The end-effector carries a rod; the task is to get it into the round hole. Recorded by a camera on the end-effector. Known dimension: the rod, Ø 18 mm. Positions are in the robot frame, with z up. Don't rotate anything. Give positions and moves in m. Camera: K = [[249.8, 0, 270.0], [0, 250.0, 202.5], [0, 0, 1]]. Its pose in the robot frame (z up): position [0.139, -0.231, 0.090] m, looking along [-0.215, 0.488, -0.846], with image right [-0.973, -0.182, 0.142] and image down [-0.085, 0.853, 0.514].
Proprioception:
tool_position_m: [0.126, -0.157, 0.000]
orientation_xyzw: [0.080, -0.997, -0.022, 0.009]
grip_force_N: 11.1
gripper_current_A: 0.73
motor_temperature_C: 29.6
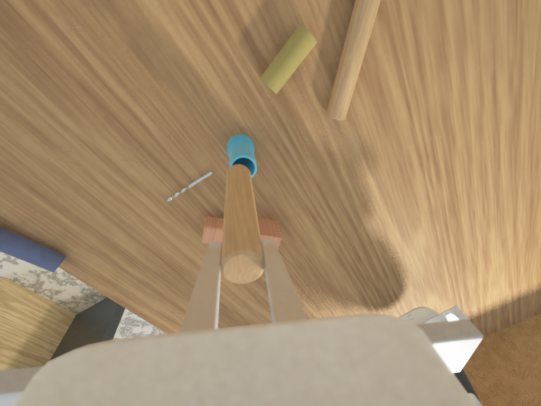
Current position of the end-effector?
[0.126, -0.157, 0.000]
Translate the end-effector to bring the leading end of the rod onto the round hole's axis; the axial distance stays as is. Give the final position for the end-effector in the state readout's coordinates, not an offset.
[0.122, -0.158, 0.000]
